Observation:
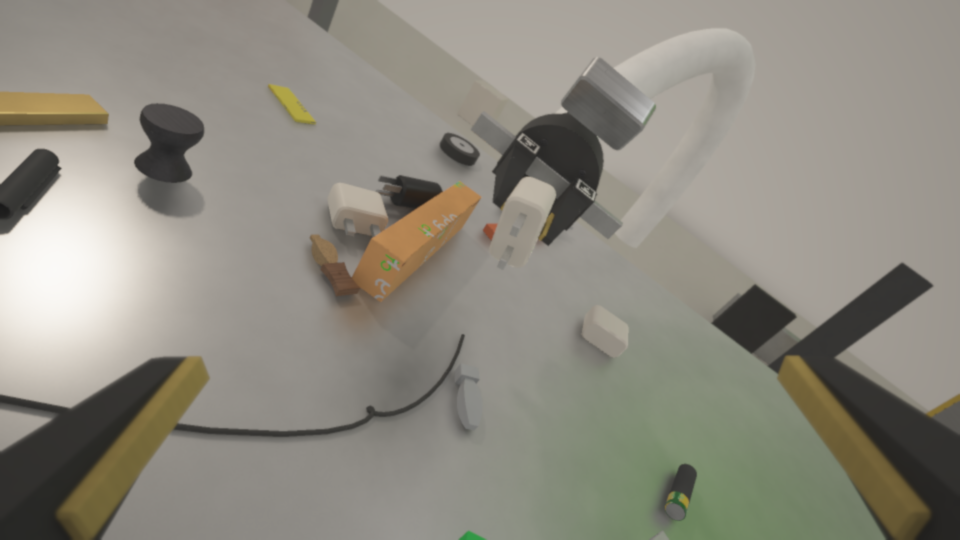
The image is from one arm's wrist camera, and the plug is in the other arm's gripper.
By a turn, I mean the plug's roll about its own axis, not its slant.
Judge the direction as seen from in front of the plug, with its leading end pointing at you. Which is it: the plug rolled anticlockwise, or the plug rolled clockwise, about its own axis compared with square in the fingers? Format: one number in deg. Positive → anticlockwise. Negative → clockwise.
17.2
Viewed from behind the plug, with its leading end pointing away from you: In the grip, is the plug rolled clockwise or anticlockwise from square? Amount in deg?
clockwise, 17.2°
